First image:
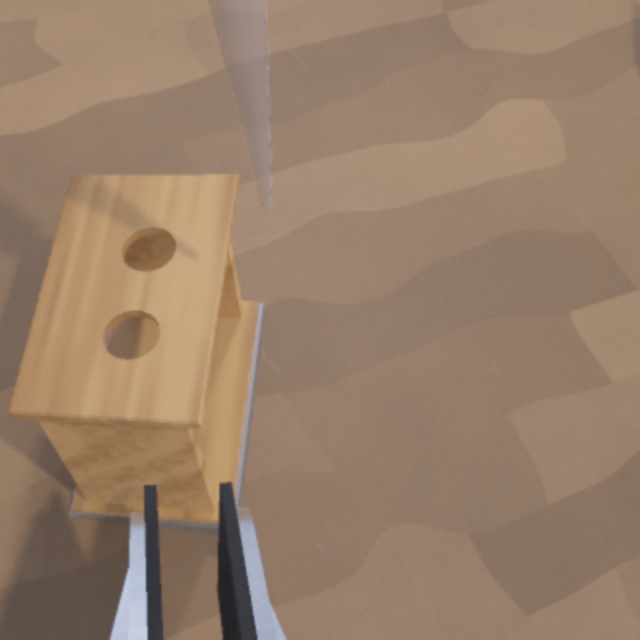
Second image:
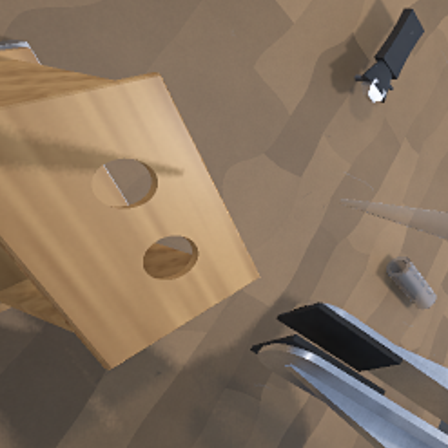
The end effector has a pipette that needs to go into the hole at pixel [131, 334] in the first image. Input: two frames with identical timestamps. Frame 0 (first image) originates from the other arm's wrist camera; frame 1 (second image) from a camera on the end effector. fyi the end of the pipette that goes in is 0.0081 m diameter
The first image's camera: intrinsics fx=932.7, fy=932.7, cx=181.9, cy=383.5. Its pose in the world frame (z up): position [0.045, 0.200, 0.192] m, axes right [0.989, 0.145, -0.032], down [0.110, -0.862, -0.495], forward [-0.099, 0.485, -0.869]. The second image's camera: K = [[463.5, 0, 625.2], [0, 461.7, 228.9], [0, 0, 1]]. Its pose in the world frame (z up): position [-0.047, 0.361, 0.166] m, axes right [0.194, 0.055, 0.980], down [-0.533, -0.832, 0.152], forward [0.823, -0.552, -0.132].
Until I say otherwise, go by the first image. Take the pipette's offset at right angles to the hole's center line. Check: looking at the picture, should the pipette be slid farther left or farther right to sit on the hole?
Farther left

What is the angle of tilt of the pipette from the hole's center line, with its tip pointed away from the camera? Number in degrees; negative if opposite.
-3

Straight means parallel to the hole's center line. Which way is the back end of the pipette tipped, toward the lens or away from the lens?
Away from the lens
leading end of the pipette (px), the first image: [267, 209]
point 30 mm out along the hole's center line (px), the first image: [91, 228]
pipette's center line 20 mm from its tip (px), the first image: [253, 110]
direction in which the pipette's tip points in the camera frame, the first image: [0.17, 0.54, 0.82]
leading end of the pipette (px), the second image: [342, 201]
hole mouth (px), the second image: [171, 257]
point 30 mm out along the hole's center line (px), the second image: [269, 289]
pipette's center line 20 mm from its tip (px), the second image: [405, 215]
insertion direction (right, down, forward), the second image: [-0.95, -0.22, 0.24]
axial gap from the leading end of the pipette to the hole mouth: 26.1 mm
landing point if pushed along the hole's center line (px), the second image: [265, 181]
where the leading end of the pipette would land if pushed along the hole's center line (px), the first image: [279, 304]

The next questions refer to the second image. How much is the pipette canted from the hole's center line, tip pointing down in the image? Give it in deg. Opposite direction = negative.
1
